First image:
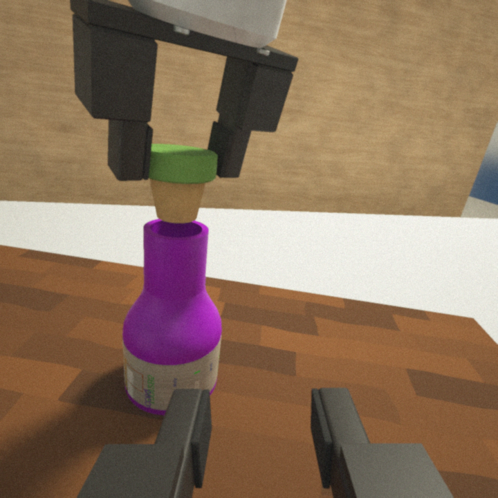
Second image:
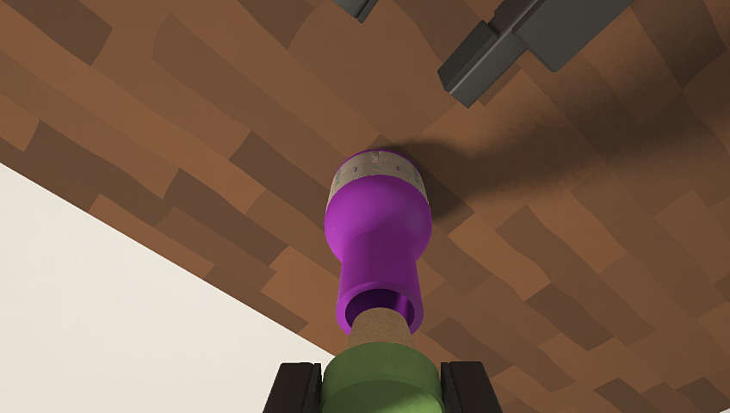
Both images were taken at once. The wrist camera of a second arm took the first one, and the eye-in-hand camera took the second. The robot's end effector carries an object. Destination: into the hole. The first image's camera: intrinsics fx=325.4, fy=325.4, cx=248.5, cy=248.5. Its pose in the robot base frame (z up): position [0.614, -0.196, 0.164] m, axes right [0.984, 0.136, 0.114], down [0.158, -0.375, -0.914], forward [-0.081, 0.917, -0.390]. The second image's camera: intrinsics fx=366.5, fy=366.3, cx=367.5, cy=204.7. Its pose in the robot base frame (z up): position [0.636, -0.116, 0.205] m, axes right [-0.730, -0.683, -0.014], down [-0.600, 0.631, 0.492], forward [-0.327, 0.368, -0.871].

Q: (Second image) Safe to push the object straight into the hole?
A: Yes. It's lined up and straight, so slide it straight in.
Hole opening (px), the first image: x=176, y=227
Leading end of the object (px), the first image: x=177, y=216
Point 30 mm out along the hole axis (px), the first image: x=178, y=170
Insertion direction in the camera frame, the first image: [-0.11, 0.91, 0.39]
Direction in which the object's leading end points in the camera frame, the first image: [-0.12, 0.91, 0.39]
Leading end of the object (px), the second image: x=380, y=327
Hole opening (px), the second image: x=379, y=314
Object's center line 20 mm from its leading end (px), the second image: x=380, y=376
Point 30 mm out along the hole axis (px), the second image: x=381, y=387
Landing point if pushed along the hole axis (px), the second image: x=379, y=315
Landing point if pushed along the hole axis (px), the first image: x=176, y=227
